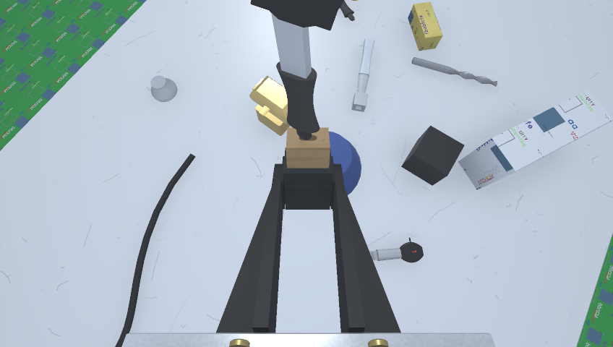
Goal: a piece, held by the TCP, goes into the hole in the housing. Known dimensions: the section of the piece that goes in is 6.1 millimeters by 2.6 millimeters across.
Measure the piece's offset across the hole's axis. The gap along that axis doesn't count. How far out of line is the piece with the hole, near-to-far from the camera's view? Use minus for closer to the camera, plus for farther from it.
-2.1 mm
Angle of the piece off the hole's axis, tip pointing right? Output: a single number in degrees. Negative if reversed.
4
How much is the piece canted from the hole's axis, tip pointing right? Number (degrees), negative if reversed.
4
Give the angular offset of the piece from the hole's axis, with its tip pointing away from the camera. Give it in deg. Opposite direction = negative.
19
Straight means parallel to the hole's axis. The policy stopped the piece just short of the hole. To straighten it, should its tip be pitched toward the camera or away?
Its tip should be pitched toward the camera.
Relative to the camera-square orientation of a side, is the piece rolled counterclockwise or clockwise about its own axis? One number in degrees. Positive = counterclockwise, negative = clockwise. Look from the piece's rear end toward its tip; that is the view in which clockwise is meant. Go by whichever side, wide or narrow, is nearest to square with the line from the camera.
-34
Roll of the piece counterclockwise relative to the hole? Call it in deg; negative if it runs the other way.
-29
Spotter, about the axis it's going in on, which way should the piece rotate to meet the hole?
Counterclockwise
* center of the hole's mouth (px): x=307, y=137
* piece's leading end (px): x=304, y=137
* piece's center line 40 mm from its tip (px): x=294, y=55
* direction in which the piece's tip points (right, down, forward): [0.07, 0.47, 0.88]
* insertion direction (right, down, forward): [0.00, 0.73, 0.69]
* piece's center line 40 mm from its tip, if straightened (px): x=304, y=30
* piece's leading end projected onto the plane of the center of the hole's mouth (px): x=304, y=140
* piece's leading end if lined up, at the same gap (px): x=308, y=134
